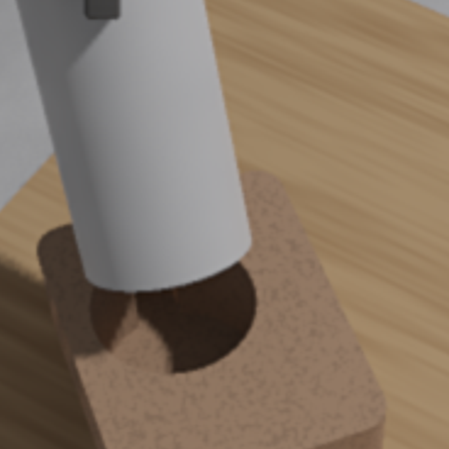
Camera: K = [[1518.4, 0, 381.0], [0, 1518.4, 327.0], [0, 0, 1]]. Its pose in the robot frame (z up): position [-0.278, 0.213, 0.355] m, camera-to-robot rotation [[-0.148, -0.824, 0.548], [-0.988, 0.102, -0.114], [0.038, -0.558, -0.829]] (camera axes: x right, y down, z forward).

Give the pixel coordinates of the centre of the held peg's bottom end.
(168, 254)
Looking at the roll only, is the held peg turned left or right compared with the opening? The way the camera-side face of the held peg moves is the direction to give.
Left
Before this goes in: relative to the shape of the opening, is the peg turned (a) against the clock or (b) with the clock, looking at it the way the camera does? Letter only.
b
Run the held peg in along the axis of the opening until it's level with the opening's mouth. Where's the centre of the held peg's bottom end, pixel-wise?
(175, 305)
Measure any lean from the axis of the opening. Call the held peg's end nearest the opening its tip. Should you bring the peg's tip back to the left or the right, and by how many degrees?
The left, 5°
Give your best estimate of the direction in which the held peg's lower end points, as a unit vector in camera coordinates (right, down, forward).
[0.15, 0.89, 0.43]
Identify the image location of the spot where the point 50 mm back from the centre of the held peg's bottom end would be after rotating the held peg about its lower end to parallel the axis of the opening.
(150, 115)
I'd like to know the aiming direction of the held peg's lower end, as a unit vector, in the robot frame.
[-0.52, -0.10, -0.85]
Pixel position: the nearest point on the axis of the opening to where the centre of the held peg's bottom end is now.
(167, 253)
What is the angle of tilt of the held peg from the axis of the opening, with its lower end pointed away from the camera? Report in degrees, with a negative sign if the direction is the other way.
-32
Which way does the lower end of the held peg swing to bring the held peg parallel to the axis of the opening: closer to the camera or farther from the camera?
Farther
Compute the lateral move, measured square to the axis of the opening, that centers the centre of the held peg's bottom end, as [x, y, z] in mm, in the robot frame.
[0.4, 0.3, 0.0]
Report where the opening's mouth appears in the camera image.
(173, 303)
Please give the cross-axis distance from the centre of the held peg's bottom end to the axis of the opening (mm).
0.5 mm
